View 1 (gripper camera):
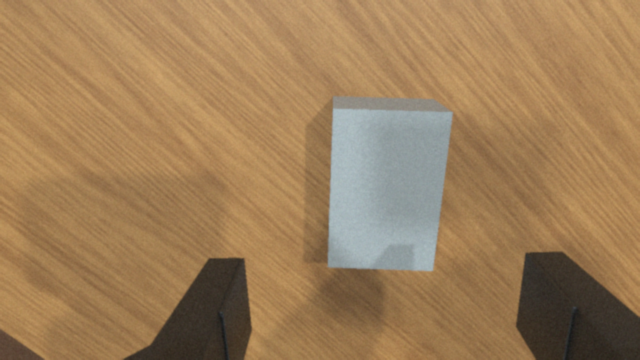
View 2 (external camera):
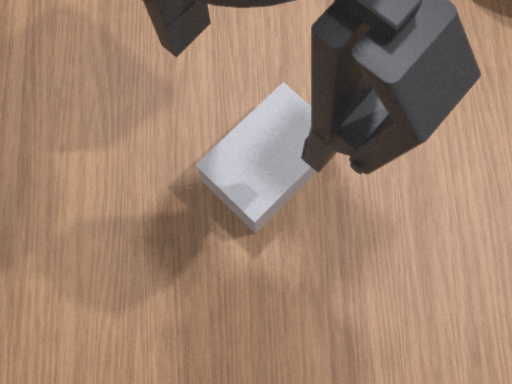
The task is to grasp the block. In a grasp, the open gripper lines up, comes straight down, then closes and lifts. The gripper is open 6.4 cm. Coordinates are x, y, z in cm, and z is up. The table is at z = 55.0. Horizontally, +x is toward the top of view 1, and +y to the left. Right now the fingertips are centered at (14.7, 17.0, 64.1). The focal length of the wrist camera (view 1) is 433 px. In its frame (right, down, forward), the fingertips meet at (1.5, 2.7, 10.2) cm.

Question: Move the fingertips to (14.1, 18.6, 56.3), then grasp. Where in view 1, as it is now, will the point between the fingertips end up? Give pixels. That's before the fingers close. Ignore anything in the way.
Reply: (321, 195)

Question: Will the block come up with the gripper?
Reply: No

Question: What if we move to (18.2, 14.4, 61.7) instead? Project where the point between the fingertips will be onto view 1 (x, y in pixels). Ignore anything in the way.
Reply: (476, 126)

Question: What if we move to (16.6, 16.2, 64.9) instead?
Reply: (428, 236)

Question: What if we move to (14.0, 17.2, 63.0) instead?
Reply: (367, 291)

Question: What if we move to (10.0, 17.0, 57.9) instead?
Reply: (360, 305)
